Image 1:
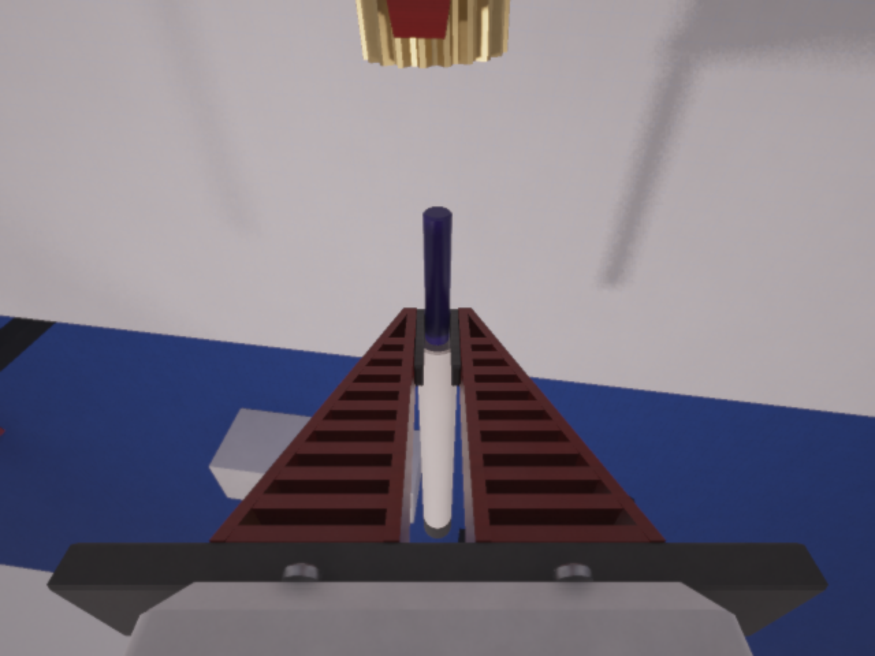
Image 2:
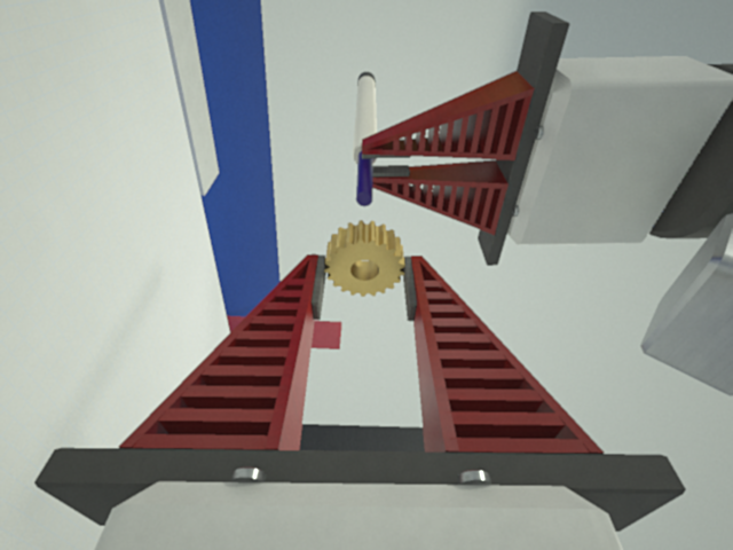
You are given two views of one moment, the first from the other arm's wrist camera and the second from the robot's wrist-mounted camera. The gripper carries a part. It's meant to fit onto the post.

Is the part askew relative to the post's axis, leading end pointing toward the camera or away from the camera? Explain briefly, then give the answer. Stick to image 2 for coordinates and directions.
If it were straight, the part would be seen about 39° from end-on
It's seen about 42° from end-on
Its back end leans 42 - 39 = 3° away from the camera, so its leading end points toward the camera
Answer: toward
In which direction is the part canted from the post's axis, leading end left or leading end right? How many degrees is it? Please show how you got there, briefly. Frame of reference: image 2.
Leading end at (365, 250)
10 mm back along its center line: (364, 273)
If it were straight, that would be at (364, 272)
The difference has a component of 0.0 px right
At about 3.41 px/mm, that's 0.0 / 3.41 = 0.0 mm
Its back end leans asin(0.0 / 10) = 0° that way
Answer: 0 degrees
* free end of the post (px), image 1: (437, 211)
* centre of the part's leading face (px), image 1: (435, 52)
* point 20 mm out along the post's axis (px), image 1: (437, 109)
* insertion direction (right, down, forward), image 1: [0.00, 0.75, 0.66]
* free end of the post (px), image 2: (364, 200)
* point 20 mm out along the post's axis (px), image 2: (363, 232)
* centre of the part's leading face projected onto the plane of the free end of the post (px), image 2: (365, 200)
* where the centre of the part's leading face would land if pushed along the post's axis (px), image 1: (435, 212)
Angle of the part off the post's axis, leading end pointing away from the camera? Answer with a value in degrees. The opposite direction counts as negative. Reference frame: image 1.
0
